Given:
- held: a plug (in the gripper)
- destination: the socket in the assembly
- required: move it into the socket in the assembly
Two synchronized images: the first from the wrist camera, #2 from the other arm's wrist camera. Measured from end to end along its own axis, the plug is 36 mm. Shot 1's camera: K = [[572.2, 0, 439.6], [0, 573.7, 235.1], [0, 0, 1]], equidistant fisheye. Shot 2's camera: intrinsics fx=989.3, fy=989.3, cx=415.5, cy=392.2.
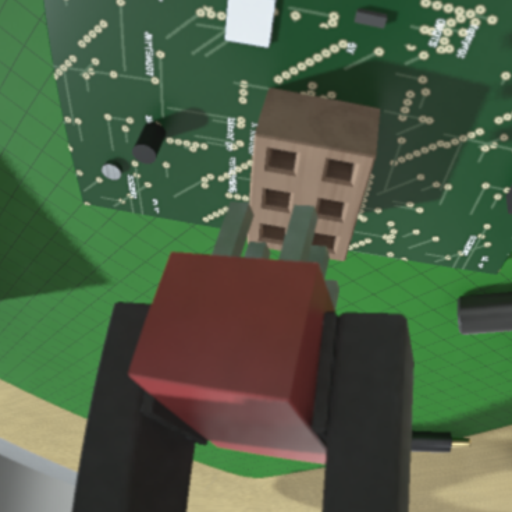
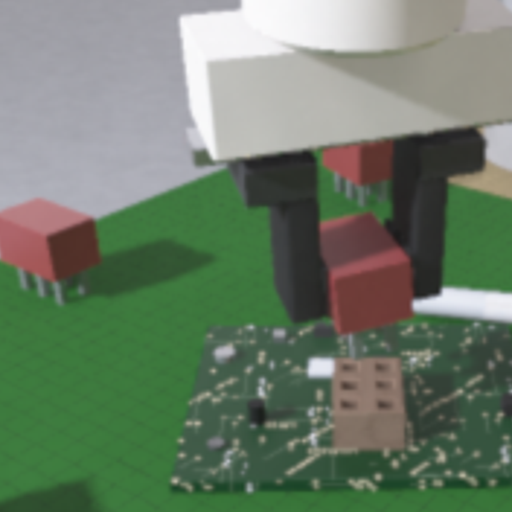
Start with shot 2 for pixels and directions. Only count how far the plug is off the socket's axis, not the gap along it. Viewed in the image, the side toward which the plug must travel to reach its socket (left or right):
Right
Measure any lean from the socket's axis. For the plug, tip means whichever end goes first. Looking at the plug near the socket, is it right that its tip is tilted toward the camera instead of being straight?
No
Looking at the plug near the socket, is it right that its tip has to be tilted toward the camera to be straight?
Yes
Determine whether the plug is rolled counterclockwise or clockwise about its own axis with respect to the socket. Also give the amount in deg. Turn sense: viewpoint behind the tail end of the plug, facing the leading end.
Counterclockwise, 18°
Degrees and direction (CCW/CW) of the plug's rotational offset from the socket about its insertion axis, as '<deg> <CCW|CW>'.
18 CCW
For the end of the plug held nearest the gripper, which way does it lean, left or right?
left
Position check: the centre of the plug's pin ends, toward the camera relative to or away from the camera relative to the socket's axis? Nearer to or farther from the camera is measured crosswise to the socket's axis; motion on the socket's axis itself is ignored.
Away
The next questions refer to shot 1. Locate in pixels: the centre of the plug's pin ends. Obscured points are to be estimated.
(289, 249)
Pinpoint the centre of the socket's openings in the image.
(304, 205)
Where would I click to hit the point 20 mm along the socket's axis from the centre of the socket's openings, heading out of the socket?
(291, 282)
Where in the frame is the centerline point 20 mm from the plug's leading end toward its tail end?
(264, 344)
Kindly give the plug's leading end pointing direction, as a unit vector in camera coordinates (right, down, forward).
[0.08, -0.81, 0.58]
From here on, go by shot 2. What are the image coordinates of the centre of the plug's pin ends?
(363, 334)
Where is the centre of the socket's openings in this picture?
(368, 383)
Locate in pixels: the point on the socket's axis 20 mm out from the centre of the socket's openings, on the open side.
(367, 333)
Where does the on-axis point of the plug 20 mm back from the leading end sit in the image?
(358, 284)
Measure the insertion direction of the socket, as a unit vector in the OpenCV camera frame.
[-0.02, 0.84, 0.54]
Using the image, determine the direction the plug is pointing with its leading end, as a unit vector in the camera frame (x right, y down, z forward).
[0.06, 0.79, 0.61]
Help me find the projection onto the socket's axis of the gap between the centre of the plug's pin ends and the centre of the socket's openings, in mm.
16 mm
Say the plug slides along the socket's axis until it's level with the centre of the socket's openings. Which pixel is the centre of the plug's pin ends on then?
(363, 374)
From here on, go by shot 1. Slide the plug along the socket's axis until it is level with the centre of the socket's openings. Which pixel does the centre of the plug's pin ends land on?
(300, 186)
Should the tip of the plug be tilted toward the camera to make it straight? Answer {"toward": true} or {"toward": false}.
{"toward": false}
